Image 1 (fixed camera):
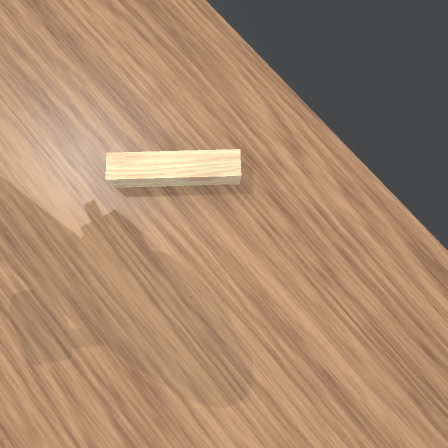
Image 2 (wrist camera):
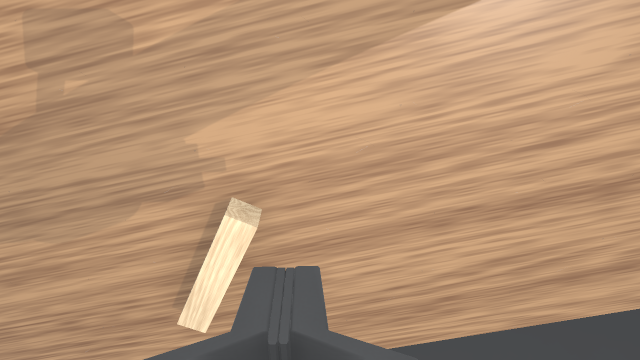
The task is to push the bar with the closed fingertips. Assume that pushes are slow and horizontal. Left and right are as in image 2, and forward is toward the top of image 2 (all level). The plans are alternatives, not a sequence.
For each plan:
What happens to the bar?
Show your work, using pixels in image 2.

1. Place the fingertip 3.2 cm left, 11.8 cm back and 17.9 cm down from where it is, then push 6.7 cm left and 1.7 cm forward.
Center of mass: (218, 268)
Path: (269, 246) to (190, 230)
Looking along the push, its line passes 3.9 cm right of the center of mass.
Pushing on the right turns it counterclockwise.
Answer: It slides, and turns counterclockwise by about 50° (seen from above).

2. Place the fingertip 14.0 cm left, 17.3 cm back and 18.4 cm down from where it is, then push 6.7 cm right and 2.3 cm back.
Center of mass: (218, 268)
Path: (161, 291) to (234, 308)
Looking along the push, its line passes 4.6 cm right of the center of mass.
Pushing on the right turns it counterclockwise.
Answer: It slides, and turns counterclockwise by about 45° (seen from above).

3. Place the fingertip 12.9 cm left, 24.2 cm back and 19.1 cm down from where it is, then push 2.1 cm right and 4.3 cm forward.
Center of mass: (218, 268)
Path: (186, 335) to (200, 305)
The line of the push goes through the center of mass.
That leaves almost no lever to turn it.
Answer: It slides along with almost no turn.

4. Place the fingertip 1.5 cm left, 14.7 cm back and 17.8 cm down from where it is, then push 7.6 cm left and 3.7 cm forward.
Center of mass: (218, 268)
Path: (291, 273) to (201, 240)
Looking along the push, its line passes 2.8 cm right of the center of mass.
Pushing on the right turns it counterclockwise.
Answer: It slides, and turns counterclockwise by about 40° (seen from above).

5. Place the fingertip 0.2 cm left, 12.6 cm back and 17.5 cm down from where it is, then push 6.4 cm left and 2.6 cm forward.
Center of mass: (218, 268)
Path: (305, 257) to (228, 233)
Looking along the push, its line passes 4.7 cm right of the center of mass.
Pushing on the right turns it counterclockwise.
Answer: It slides, and turns counterclockwise by about 25° (seen from above).

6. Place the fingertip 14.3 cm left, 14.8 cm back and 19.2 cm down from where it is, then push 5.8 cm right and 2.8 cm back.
Center of mass: (218, 268)
Path: (155, 265) to (220, 287)
Looking along the push, its line passes 3.0 cm right of the center of mass.
Pushing on the right turns it counterclockwise.
Answer: It slides, and turns counterclockwise by about 35° (seen from above).
